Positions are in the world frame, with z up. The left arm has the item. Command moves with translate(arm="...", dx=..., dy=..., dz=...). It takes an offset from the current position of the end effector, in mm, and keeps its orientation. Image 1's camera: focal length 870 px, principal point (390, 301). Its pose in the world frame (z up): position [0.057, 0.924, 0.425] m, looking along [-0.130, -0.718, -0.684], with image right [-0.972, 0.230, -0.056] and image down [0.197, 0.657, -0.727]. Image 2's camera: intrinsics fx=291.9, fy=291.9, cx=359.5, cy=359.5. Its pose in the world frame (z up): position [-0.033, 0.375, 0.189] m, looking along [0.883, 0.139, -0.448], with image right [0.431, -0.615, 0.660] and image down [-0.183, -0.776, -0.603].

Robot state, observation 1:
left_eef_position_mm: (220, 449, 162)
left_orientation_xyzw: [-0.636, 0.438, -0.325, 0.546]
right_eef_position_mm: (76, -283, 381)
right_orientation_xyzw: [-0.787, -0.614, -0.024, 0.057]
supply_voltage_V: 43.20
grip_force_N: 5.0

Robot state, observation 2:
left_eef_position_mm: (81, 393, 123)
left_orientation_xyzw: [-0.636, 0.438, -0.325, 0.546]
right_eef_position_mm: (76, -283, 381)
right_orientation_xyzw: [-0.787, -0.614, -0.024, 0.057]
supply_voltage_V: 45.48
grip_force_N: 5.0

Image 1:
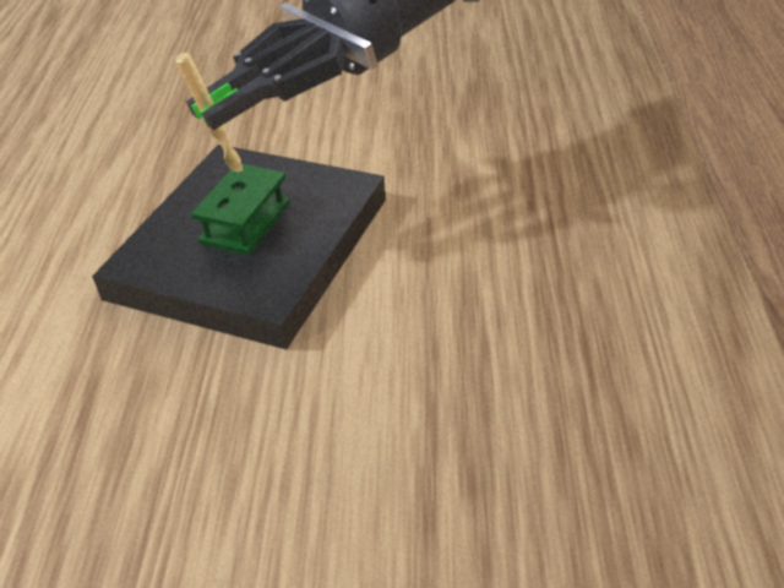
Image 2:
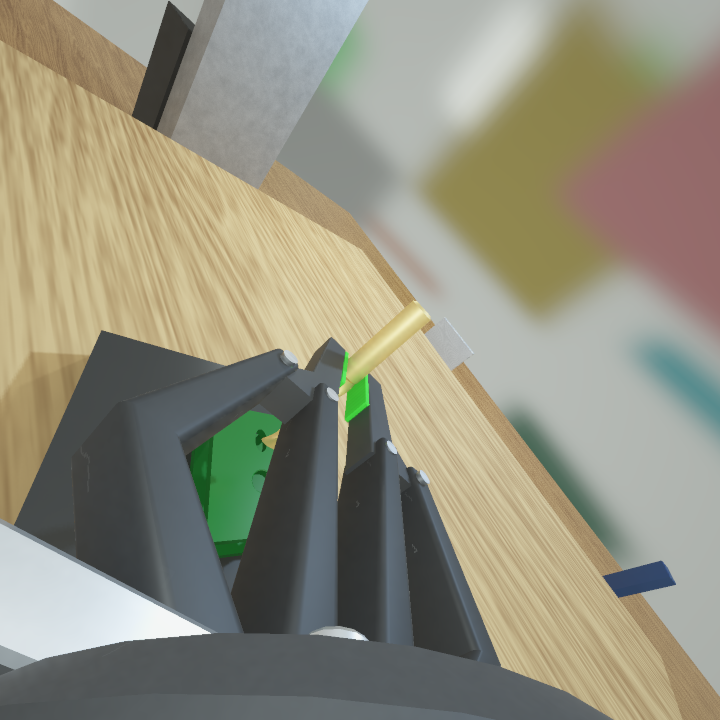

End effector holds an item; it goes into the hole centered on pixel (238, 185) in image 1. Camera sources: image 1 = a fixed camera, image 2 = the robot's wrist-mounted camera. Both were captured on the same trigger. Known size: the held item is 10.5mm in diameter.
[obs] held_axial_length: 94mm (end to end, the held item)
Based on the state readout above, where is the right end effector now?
(76, -283, 381)
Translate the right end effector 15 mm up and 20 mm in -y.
translate(arm="right", dx=0, dy=-20, dz=15)
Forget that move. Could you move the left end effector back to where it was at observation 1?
translate(arm="left", dx=139, dy=56, dz=39)
